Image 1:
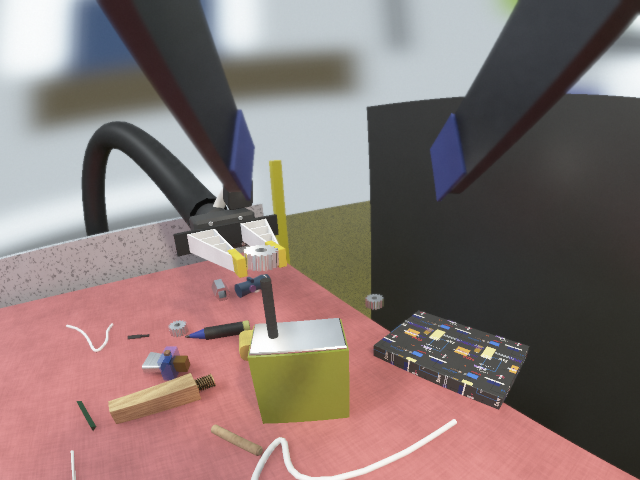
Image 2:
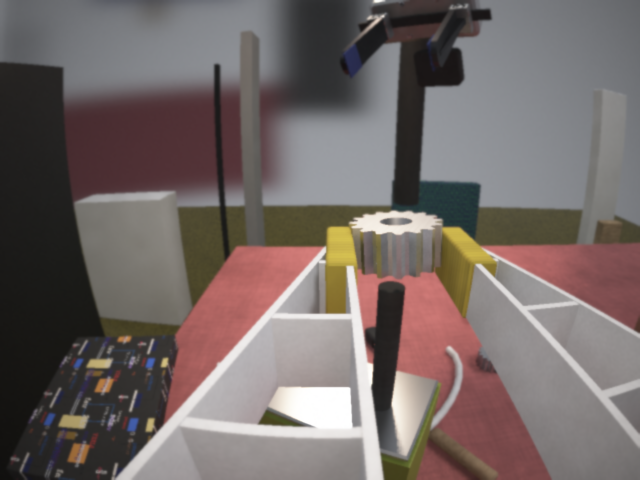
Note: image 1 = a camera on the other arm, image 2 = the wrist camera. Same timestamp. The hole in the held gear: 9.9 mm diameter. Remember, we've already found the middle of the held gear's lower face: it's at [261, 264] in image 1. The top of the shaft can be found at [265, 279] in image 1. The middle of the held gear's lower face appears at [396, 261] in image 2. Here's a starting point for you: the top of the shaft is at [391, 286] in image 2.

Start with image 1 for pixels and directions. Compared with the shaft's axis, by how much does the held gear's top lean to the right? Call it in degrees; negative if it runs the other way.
4
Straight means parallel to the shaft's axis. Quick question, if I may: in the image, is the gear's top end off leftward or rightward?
It is off 4° rightward.
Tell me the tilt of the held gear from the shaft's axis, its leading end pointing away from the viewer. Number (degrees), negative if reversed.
1
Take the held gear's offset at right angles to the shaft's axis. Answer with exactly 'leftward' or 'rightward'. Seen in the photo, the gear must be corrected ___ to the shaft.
rightward
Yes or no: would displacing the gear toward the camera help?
Yes
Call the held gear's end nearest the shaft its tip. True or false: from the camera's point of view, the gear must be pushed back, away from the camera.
False
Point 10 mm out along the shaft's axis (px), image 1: [264, 268]
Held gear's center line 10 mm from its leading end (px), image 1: [261, 253]
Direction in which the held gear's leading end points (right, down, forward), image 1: [-0.02, 0.95, 0.30]
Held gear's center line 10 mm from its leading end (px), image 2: [396, 230]
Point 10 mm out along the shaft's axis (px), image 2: [393, 259]
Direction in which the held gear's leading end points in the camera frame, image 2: [0.07, 0.96, 0.26]
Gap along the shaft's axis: 11.4 mm
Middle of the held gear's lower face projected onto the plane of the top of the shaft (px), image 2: [394, 294]
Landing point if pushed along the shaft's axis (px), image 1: [263, 277]
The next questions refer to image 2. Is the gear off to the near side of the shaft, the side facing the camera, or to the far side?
near
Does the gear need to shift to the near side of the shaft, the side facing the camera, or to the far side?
far
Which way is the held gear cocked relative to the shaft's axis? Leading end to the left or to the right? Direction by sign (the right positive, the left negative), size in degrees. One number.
4
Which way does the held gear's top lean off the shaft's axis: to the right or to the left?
Left
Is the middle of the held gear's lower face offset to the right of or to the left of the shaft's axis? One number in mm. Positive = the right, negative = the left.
1.0
